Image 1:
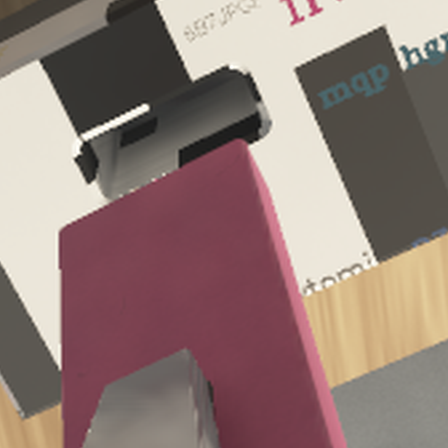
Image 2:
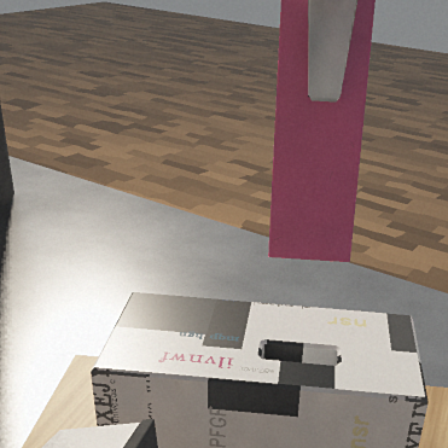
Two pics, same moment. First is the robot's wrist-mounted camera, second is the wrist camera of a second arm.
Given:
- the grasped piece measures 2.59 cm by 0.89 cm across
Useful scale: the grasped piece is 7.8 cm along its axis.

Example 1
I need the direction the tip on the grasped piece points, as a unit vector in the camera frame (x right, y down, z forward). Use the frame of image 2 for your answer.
[-0.05, 0.93, 0.35]

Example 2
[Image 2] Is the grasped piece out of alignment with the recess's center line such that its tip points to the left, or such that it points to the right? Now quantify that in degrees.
1° right

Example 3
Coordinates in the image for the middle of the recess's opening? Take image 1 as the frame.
[170, 137]

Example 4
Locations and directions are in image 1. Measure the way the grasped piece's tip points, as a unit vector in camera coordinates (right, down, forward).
[-0.06, -0.59, 0.80]

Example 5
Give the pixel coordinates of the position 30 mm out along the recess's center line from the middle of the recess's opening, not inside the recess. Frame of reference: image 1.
[167, 193]

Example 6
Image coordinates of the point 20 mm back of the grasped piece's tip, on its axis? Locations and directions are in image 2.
[313, 194]

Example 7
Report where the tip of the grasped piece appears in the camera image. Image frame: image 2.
[309, 255]

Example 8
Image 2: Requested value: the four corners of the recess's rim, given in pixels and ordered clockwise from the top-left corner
[263, 340], [338, 347], [338, 363], [260, 357]

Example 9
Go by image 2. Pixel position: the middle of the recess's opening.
[299, 352]

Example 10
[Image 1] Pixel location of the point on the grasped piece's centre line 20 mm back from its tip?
[175, 290]

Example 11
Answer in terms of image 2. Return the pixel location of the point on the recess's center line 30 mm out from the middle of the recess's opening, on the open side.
[306, 277]

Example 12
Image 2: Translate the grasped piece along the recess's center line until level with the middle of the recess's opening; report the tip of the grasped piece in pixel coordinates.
[300, 352]

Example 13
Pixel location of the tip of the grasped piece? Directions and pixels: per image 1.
[163, 212]

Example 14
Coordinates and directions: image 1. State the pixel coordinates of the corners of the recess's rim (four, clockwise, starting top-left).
[76, 146], [239, 67], [266, 128], [105, 204]

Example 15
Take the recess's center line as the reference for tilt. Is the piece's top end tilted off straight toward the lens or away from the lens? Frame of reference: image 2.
Away from the lens, 10 degrees.

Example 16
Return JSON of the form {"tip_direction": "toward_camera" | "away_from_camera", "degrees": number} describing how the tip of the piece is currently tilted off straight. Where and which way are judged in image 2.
{"tip_direction": "toward_camera", "degrees": 10}

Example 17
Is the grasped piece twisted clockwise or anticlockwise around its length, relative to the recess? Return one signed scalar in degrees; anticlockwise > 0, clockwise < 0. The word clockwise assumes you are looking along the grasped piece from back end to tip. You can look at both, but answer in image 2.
1

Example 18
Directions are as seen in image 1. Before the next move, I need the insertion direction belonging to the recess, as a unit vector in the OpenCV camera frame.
[0.03, -0.46, 0.89]

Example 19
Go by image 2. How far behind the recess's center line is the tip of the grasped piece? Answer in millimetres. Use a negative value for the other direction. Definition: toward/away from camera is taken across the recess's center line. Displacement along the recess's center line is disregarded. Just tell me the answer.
0.0

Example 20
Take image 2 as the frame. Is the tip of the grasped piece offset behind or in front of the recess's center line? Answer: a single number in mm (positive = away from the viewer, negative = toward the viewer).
0.0

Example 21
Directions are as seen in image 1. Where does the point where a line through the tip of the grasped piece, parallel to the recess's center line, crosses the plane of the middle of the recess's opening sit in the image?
[169, 138]
